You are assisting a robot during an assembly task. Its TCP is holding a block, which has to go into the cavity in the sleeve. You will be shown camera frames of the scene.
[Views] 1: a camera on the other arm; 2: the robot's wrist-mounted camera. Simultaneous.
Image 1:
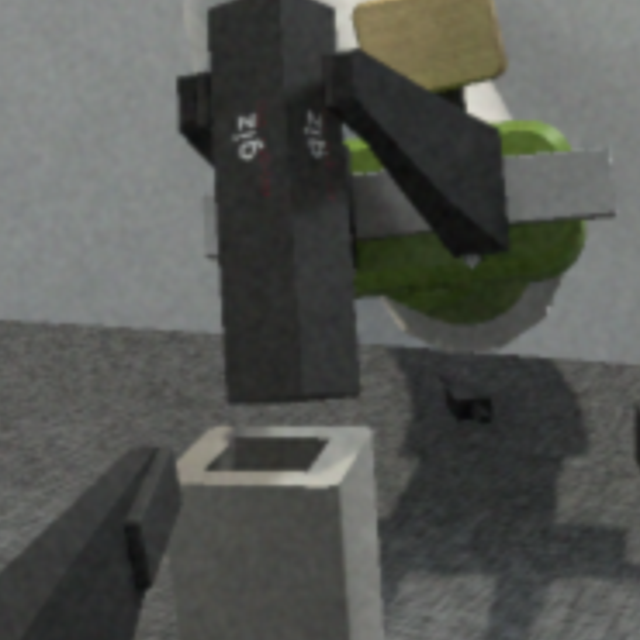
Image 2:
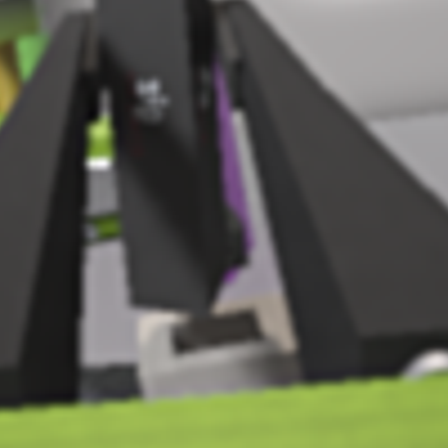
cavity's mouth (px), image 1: [269, 453]
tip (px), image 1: [294, 400]
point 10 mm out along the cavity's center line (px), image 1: [264, 399]
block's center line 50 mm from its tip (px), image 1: [277, 122]
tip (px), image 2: [181, 289]
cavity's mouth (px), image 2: [215, 330]
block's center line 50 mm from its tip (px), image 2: [160, 63]
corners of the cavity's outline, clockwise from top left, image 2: [168, 322], [254, 307], [266, 340], [172, 357]
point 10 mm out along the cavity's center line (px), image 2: [206, 283]
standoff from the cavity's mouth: 10 mm
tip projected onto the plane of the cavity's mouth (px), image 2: [189, 336]
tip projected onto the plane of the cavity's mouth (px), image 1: [298, 453]
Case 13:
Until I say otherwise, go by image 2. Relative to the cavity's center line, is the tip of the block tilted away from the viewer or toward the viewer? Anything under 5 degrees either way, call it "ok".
away
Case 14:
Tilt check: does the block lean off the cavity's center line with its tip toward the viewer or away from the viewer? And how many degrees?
away, 18 degrees
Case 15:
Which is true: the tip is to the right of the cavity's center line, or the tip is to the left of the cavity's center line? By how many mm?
left, 5 mm
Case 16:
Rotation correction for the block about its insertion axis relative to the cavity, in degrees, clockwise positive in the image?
-22
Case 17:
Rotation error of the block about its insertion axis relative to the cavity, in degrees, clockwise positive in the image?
+22
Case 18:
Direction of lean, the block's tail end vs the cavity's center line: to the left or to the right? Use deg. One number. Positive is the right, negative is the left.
4
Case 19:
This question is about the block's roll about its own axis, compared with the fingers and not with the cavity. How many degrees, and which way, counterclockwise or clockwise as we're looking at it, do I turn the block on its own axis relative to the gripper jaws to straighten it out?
20 degrees counterclockwise
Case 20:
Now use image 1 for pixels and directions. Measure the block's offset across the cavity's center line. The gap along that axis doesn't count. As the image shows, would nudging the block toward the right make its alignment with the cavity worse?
Yes
